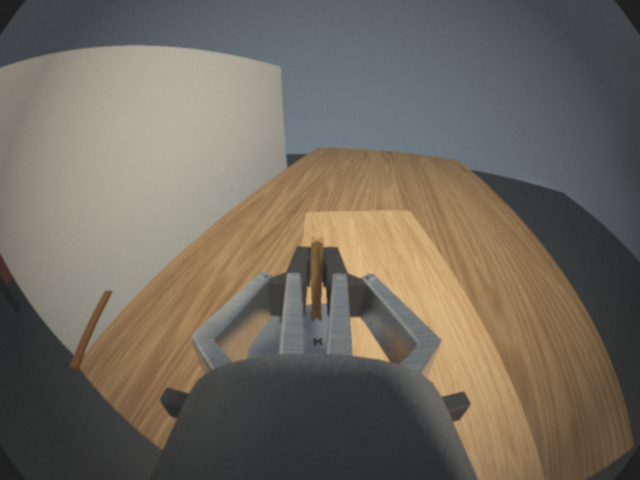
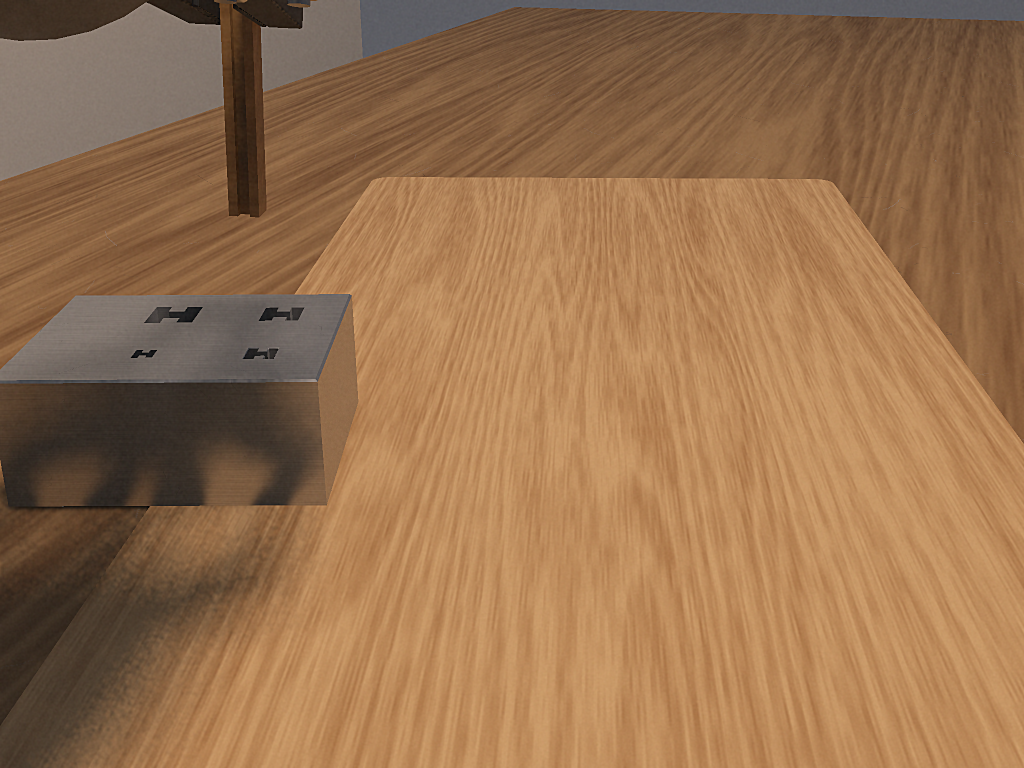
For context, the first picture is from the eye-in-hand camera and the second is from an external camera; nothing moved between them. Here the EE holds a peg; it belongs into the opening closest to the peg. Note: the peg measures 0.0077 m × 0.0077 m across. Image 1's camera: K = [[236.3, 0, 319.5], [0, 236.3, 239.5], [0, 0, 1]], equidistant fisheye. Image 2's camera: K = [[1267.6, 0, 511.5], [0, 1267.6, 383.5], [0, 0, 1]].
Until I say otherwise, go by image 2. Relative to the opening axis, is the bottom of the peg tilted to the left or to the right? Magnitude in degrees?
left, 2.9°
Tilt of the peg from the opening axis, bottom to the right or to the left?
left
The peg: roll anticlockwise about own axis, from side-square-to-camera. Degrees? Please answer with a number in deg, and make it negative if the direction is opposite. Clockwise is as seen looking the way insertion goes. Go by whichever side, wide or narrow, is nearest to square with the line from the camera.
-15.2
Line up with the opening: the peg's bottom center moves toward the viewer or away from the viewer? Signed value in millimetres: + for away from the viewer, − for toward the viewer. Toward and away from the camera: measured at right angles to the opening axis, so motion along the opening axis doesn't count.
0.0
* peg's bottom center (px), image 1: x=316, y=316
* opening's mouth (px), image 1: x=317, y=341
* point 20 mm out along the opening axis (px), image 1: x=317, y=329
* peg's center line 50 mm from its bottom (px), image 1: x=316, y=269
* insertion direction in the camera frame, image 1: [0.03, 0.84, 0.54]
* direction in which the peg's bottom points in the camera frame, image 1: [-0.02, 0.85, 0.52]
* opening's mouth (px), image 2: x=260, y=353
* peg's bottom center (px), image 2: x=248, y=212
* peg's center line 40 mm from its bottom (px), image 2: x=241, y=51
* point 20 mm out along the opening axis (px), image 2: x=254, y=281
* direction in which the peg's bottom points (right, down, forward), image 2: [-0.04, 0.93, 0.37]
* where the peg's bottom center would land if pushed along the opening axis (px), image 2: x=260, y=353
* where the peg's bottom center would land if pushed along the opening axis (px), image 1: x=317, y=341
